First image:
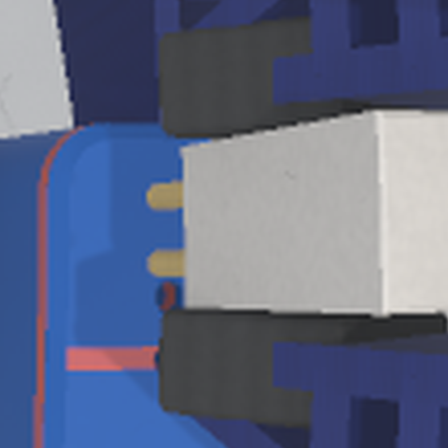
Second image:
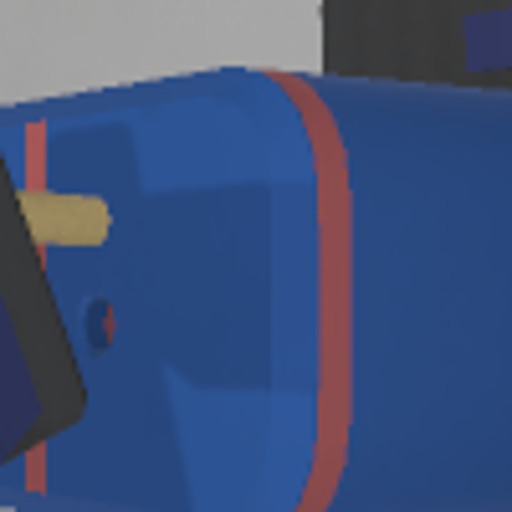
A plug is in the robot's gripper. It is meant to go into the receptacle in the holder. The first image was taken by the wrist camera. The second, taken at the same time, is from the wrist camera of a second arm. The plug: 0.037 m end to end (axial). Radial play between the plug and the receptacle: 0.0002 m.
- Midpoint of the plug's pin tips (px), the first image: (158, 230)
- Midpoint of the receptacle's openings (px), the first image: (170, 328)
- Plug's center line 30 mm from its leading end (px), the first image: (362, 216)
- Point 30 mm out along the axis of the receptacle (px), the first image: (377, 356)
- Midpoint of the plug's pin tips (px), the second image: (59, 224)
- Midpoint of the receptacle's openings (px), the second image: (64, 323)
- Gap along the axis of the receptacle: 6 mm
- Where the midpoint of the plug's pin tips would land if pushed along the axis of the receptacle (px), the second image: (164, 227)
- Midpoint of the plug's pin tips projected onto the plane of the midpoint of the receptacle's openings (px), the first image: (127, 230)

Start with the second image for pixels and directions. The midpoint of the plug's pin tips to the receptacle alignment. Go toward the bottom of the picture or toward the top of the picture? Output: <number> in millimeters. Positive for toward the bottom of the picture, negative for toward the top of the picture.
4

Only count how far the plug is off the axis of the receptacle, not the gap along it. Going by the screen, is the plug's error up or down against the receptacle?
The error is up on the screen.

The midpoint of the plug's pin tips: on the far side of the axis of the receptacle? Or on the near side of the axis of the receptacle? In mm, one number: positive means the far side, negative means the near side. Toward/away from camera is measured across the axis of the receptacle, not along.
-8

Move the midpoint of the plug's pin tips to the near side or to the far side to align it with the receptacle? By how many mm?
Far side, 8 mm

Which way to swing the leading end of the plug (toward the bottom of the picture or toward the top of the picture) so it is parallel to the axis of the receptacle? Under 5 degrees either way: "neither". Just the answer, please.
neither

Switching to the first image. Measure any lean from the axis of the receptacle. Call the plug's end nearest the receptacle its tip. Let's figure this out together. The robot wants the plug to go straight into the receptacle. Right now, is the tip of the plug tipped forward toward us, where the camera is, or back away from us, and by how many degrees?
Back away from us, 2.4 degrees.
